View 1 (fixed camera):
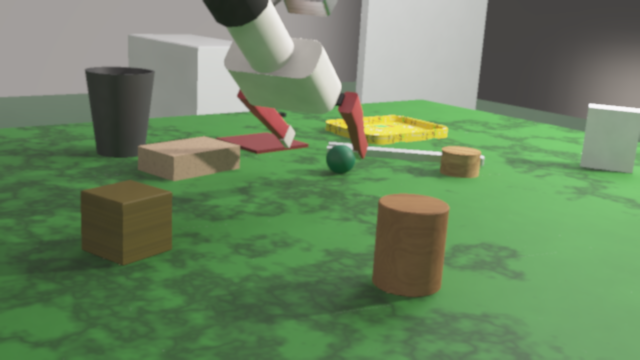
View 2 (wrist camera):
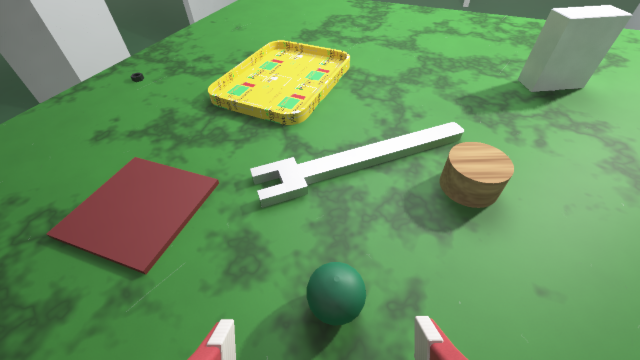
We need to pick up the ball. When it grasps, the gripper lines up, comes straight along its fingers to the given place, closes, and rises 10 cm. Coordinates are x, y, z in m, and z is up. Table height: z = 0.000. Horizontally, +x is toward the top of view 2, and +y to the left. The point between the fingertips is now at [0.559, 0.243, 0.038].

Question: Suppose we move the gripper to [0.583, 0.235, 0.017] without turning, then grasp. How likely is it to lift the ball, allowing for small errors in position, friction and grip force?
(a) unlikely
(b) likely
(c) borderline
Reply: b

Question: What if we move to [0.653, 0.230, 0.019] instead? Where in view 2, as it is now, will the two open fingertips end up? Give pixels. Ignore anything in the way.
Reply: [282, 210] and [399, 208]
